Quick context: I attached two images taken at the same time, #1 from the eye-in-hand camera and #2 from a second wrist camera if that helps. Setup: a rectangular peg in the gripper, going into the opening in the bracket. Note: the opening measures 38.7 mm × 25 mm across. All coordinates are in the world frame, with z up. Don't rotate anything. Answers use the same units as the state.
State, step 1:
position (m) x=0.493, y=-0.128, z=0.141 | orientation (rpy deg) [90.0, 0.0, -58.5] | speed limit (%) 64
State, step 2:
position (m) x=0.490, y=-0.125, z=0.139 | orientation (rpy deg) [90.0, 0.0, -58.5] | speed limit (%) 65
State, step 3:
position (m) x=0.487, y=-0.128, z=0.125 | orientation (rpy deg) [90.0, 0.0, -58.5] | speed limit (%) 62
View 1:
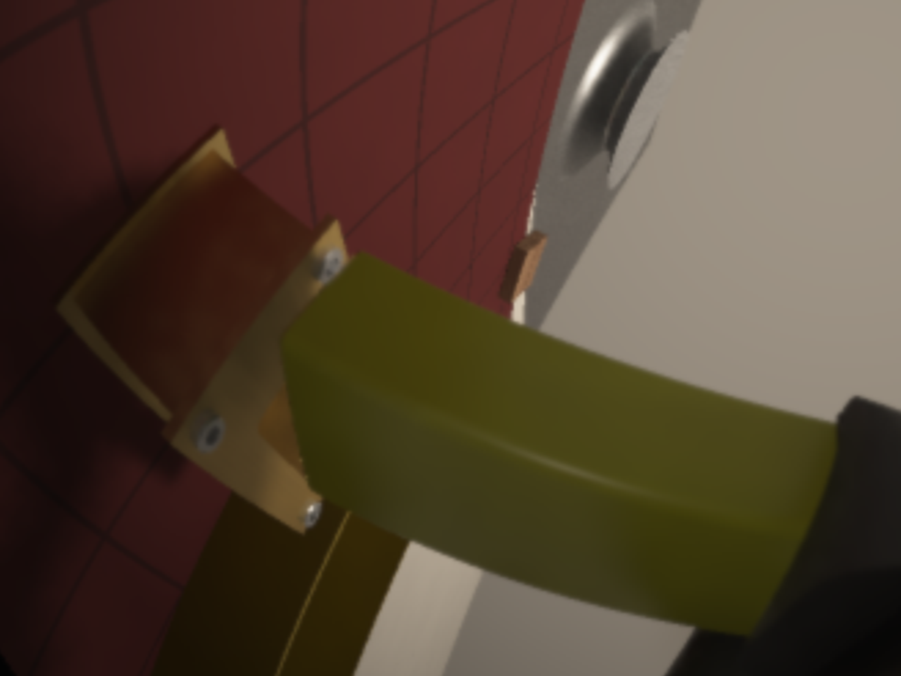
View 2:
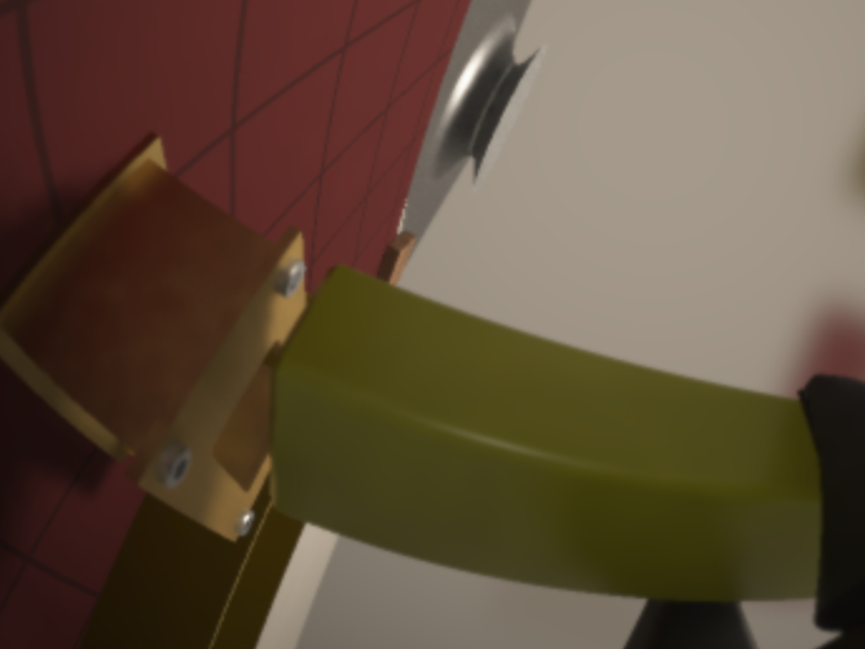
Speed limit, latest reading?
62%
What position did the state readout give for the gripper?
x=0.487, y=-0.128, z=0.125
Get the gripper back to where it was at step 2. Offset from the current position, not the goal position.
x=0.003, y=0.003, z=0.014
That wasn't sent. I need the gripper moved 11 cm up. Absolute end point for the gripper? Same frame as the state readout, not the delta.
x=0.487, y=-0.128, z=0.235
